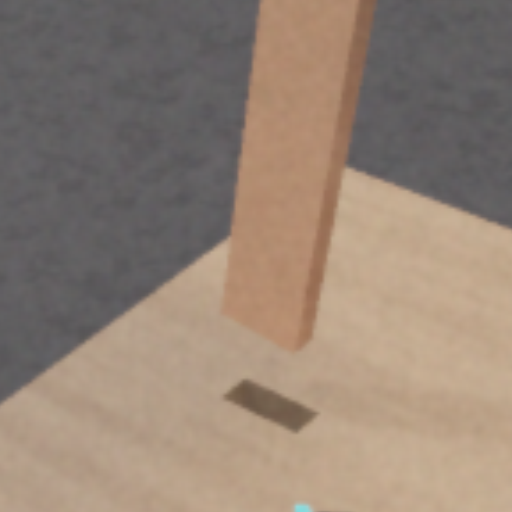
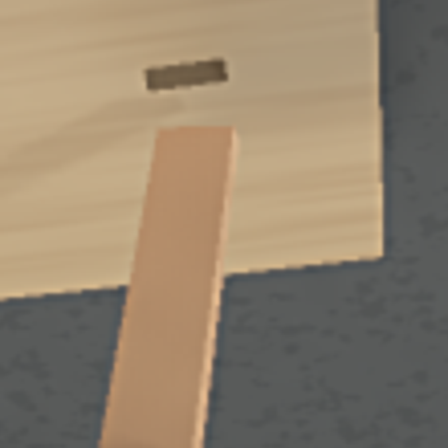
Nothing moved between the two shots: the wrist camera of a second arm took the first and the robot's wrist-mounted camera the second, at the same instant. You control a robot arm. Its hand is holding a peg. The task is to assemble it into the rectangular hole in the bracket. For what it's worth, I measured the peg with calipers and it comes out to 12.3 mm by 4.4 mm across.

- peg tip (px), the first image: (266, 325)
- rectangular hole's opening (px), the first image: (270, 405)
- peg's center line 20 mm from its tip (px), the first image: (285, 205)
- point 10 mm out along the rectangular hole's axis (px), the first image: (269, 347)
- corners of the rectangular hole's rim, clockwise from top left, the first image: (221, 397), (245, 378), (320, 413), (296, 433)
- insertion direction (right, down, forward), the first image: [0.02, 0.68, 0.73]
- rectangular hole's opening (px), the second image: (185, 75)
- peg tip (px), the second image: (198, 135)
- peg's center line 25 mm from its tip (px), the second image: (178, 267)
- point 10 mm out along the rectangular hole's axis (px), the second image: (188, 120)
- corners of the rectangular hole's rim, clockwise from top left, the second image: (142, 69), (224, 58), (228, 81), (148, 92)
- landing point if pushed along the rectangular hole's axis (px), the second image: (194, 79)
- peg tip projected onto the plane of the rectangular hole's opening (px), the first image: (268, 398)

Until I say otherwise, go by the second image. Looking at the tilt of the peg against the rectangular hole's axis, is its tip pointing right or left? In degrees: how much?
10 deg right

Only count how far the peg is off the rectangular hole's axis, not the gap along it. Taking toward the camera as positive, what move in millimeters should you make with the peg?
1 mm
